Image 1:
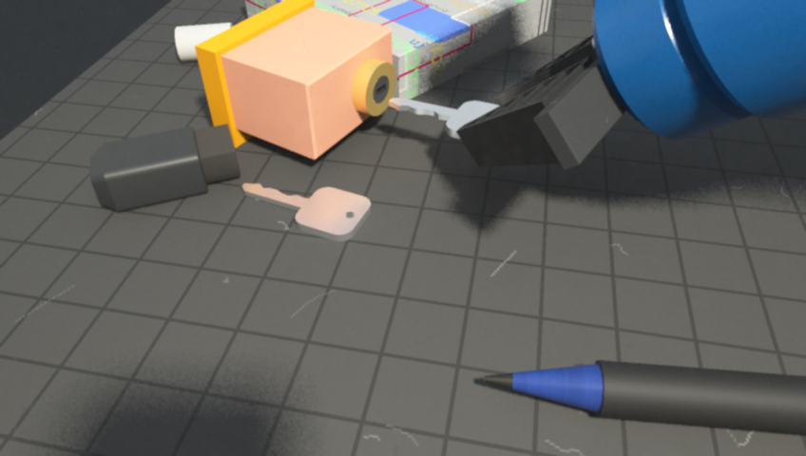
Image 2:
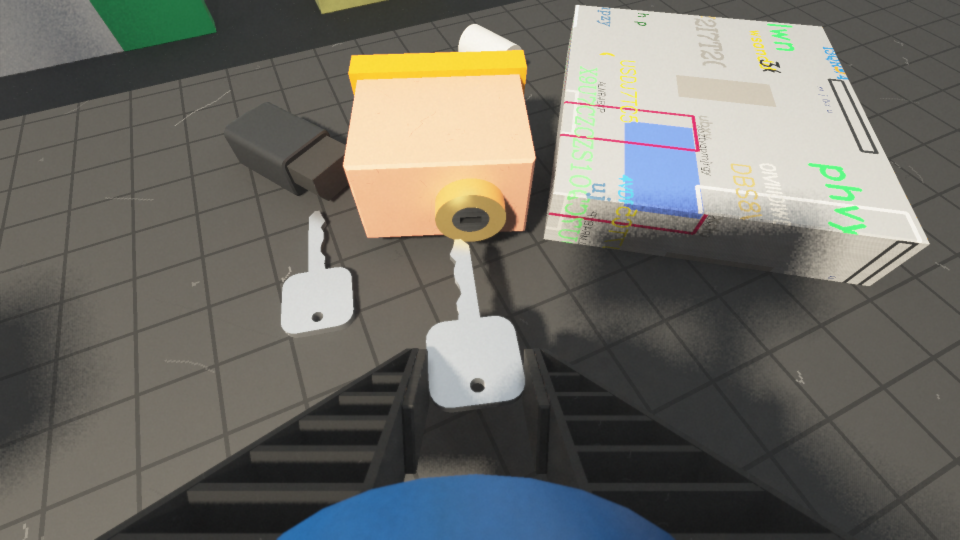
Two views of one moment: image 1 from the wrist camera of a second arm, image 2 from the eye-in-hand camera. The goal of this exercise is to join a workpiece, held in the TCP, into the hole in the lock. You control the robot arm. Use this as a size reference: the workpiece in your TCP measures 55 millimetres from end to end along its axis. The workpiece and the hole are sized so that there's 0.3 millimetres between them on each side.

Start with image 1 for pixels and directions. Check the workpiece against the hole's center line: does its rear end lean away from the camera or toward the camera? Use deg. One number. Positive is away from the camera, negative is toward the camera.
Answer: +1
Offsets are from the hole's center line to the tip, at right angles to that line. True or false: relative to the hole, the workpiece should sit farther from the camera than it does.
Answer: True
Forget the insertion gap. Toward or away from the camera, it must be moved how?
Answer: Away from the camera
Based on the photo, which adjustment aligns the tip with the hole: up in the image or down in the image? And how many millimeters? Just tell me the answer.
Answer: up, 4.0 mm
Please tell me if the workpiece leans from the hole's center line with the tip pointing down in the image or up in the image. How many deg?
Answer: down, 5 deg
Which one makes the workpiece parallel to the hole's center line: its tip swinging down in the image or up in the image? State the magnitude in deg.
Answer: up, 5 deg
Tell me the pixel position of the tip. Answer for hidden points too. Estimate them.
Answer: (390, 102)
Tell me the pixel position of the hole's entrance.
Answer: (381, 89)
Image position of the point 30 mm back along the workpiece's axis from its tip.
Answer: (453, 116)
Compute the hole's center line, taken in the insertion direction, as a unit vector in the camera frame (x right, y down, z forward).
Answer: [-0.84, -0.34, 0.42]
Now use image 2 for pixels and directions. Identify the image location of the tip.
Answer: (457, 241)
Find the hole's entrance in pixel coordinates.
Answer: (470, 219)
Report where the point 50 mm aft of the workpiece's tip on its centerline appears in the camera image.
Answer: (477, 386)
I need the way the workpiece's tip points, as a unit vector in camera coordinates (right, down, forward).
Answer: [-0.13, -0.79, 0.60]
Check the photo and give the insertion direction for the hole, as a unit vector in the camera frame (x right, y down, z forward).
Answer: [-0.06, -0.83, 0.55]
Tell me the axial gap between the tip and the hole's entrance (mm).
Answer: 7.8 mm
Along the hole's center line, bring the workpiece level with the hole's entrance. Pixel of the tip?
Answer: (457, 223)
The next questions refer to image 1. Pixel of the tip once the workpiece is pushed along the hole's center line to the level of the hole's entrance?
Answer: (375, 97)
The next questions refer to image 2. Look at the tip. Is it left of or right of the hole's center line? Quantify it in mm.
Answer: left, 4.7 mm
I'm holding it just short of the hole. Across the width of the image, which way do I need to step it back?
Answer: To the right.
